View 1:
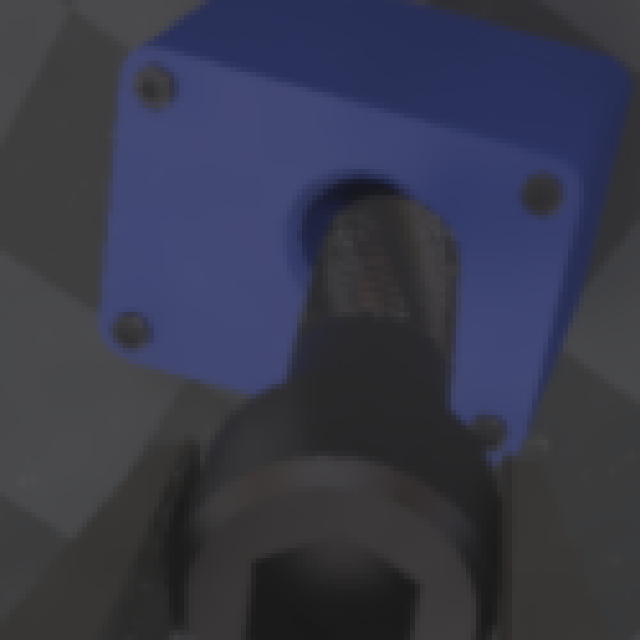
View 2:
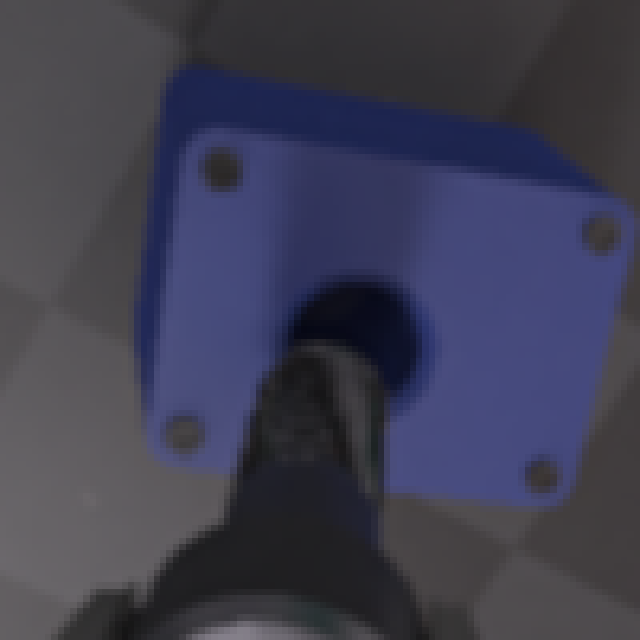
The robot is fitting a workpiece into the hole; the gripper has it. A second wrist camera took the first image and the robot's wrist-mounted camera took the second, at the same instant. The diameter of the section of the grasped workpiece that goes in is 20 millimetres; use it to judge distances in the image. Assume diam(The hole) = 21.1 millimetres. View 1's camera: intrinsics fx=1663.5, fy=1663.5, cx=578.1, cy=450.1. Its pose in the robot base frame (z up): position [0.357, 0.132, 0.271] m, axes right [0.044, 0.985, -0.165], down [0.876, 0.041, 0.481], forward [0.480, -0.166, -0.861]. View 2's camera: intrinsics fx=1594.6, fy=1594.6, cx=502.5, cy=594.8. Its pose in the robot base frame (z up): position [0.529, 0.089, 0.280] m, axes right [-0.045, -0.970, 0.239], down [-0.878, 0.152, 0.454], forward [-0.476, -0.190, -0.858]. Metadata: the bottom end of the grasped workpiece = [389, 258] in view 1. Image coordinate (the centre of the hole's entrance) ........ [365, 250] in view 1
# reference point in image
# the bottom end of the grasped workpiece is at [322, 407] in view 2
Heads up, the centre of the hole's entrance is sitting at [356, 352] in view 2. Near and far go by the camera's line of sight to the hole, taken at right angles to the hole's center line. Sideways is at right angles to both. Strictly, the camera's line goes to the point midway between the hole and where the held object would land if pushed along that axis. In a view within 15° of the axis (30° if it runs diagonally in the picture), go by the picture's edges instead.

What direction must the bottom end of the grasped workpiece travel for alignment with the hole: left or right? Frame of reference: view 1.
left
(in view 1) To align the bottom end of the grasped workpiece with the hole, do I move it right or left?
left
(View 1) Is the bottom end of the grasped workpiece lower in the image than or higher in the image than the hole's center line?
higher
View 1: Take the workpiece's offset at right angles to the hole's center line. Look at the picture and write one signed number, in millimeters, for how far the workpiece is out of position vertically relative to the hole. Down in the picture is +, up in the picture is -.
-3.9 mm
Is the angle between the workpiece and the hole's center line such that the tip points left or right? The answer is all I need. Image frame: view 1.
left
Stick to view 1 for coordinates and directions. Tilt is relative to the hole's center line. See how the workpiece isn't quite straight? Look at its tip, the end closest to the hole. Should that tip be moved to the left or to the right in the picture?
Right
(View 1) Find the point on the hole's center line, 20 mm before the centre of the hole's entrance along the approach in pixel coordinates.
[325, 305]
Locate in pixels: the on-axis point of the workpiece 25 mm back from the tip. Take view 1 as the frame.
[377, 333]
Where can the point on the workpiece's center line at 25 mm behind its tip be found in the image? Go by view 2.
[310, 478]
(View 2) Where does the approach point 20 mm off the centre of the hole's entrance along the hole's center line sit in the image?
[379, 398]
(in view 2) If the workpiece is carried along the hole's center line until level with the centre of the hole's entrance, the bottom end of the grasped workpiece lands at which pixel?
[311, 380]
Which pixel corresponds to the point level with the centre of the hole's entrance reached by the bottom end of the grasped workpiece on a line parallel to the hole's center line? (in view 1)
[410, 229]
